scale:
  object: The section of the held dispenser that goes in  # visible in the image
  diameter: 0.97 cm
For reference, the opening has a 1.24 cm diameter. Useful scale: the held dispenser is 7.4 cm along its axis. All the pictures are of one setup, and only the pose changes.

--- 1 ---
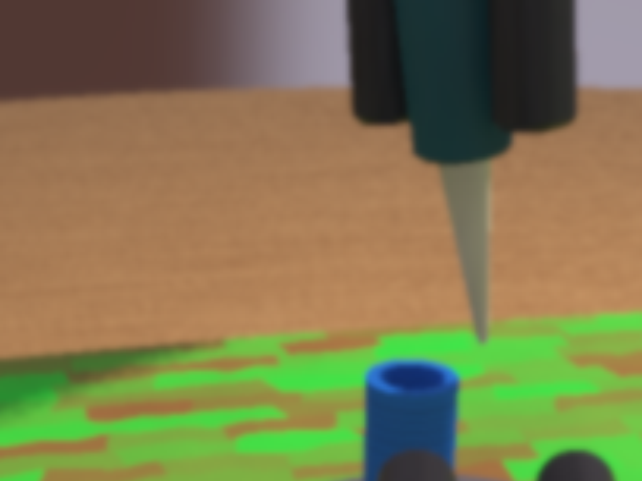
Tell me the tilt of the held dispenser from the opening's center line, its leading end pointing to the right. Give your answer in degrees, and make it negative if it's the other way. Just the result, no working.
8.8
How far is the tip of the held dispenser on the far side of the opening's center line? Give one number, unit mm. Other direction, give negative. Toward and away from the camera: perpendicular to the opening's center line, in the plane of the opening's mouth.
2
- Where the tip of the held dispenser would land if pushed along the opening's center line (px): (480, 376)

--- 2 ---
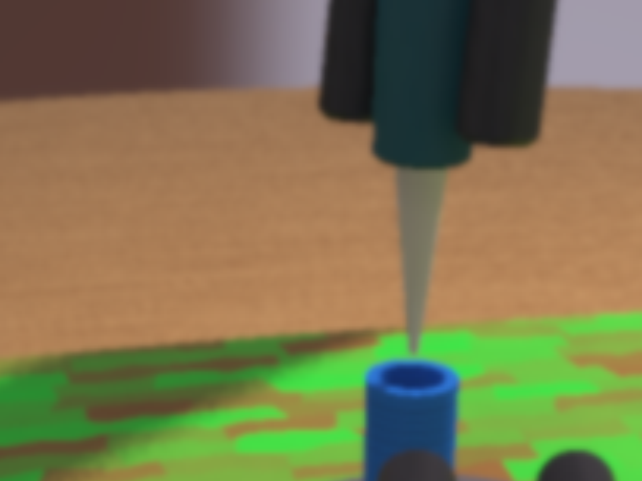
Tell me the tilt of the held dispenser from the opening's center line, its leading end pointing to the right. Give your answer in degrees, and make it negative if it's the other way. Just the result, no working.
0.0
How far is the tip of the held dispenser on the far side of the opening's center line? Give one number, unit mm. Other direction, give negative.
0
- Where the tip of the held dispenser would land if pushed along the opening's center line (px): (412, 376)

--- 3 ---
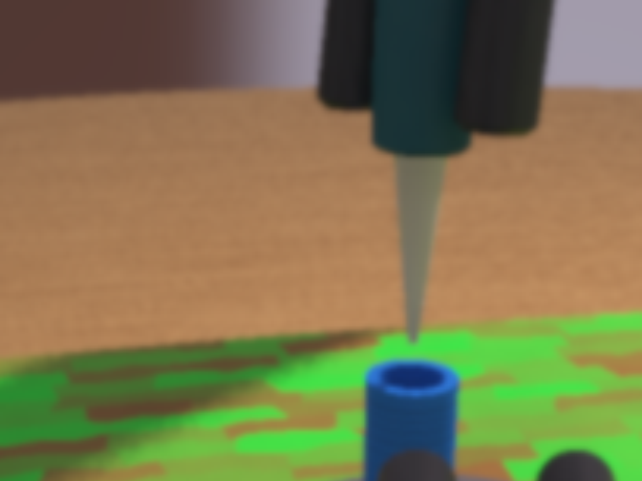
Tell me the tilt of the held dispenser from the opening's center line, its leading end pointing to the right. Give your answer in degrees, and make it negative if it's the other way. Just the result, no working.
0.1
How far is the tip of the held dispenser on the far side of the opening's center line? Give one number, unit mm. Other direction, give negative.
0
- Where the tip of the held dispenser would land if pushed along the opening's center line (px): (411, 376)

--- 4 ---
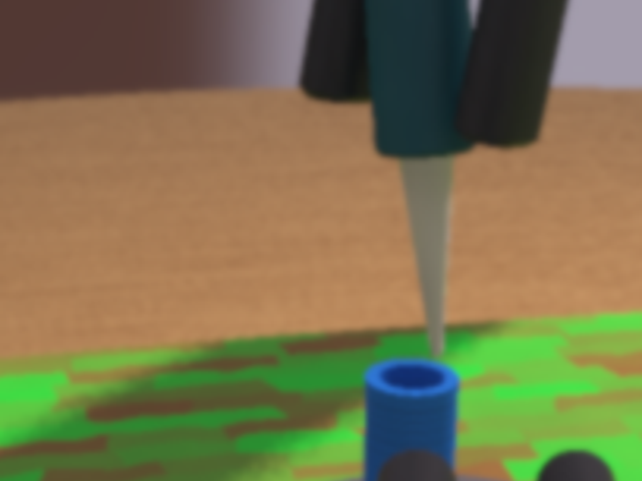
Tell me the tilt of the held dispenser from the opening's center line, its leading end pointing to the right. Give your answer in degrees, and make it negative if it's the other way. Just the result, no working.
5.7
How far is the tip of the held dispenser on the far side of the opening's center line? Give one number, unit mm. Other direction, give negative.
-8
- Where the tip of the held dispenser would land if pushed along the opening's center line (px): (435, 394)

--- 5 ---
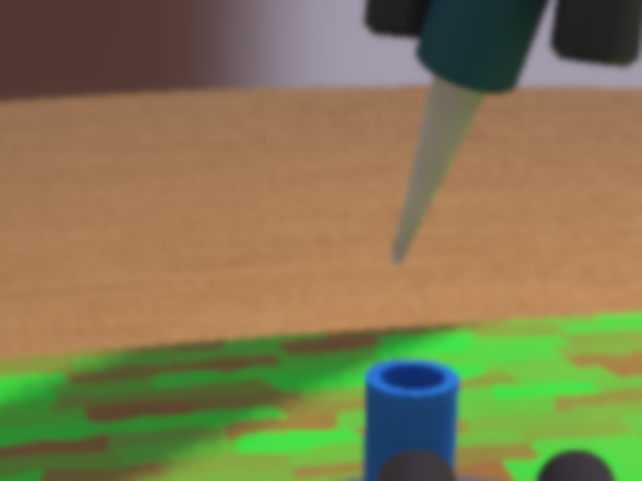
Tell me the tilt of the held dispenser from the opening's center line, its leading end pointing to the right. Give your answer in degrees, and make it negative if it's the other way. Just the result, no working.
-15.7
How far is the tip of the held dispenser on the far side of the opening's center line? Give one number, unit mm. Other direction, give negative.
-5
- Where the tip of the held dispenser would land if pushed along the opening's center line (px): (391, 386)

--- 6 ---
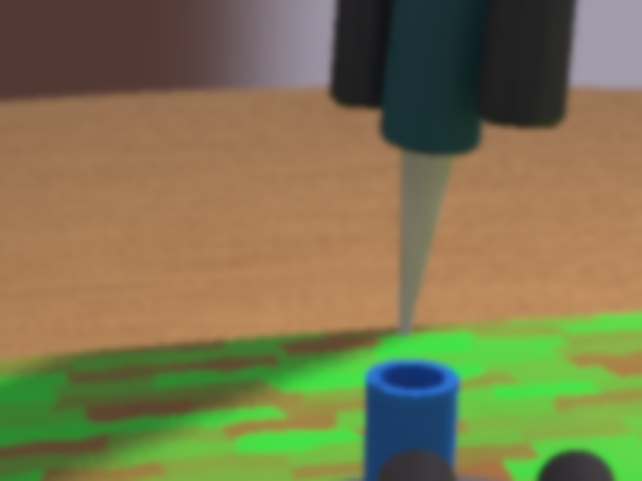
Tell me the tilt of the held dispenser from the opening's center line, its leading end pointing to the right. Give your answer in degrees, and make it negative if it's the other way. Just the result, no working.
-4.6
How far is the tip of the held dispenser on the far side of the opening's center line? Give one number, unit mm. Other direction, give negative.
-1
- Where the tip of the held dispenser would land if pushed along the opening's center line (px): (402, 378)

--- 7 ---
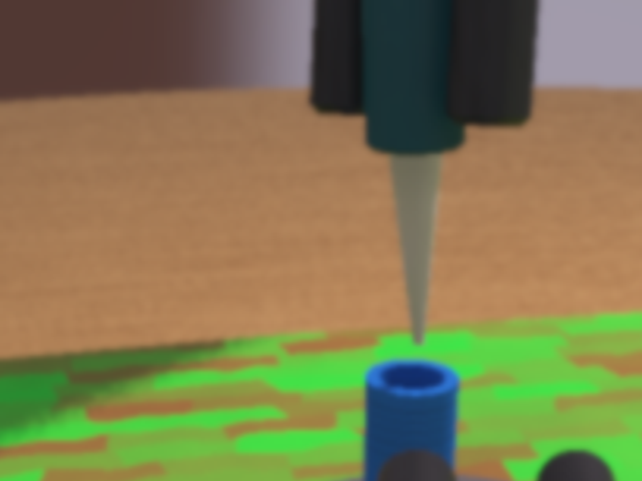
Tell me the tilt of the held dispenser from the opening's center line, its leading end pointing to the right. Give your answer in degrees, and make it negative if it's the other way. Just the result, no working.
3.3
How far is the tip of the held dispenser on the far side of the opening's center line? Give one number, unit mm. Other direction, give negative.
-1
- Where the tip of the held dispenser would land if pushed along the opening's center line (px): (417, 379)

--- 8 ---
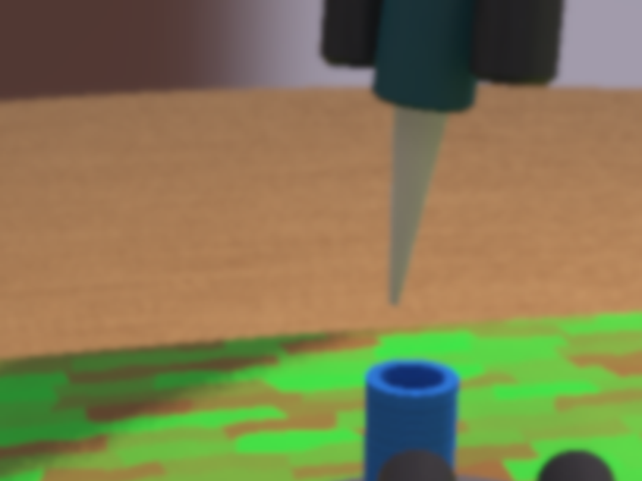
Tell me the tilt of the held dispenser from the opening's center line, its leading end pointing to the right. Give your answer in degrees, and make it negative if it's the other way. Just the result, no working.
-5.5
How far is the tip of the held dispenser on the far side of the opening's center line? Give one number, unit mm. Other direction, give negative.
-5
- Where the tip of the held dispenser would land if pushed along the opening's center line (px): (390, 386)
